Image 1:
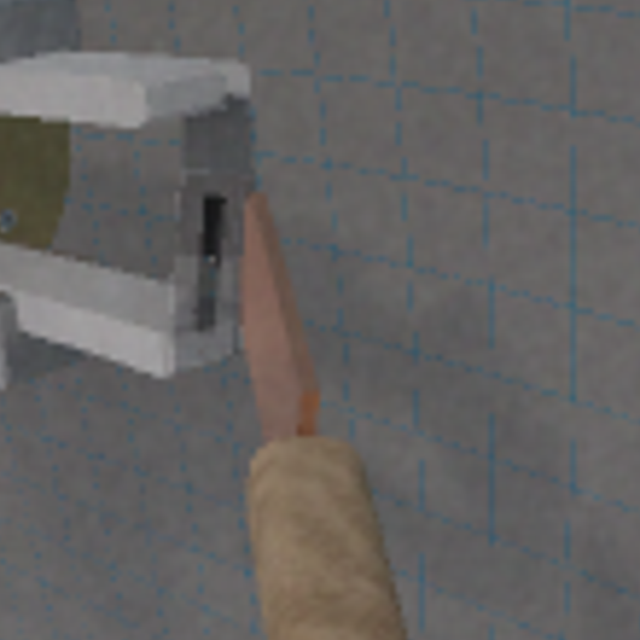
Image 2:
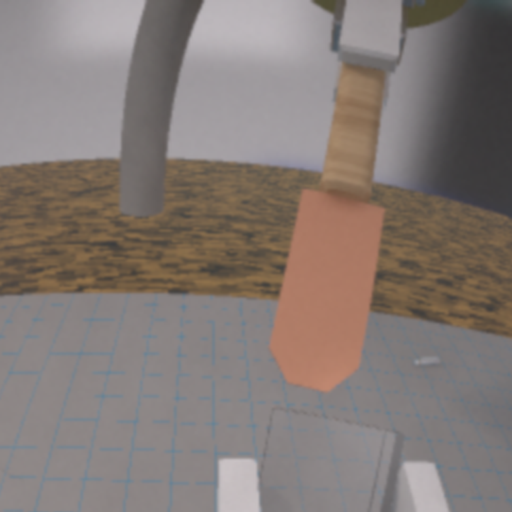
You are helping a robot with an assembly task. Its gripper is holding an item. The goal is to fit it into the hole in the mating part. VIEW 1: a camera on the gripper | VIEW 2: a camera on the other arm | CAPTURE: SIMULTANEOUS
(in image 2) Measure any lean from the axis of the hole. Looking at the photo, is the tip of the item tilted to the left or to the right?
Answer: To the left.
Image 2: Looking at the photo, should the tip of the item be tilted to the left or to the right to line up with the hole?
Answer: To the right.
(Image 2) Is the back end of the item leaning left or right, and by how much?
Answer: Right, 2°
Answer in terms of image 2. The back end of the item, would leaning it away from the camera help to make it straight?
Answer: No
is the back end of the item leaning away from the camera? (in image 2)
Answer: yes
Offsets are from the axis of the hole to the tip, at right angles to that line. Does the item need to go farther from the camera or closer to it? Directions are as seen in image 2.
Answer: Closer to the camera, by 4 mm.
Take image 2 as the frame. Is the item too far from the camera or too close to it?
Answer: Too far from the camera, by 4 mm.
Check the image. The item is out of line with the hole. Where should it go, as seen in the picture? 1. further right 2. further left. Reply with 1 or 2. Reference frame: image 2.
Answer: 1
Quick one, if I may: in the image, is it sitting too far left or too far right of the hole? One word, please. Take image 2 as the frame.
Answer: left
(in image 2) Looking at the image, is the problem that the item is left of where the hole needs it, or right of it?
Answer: It's left of it.
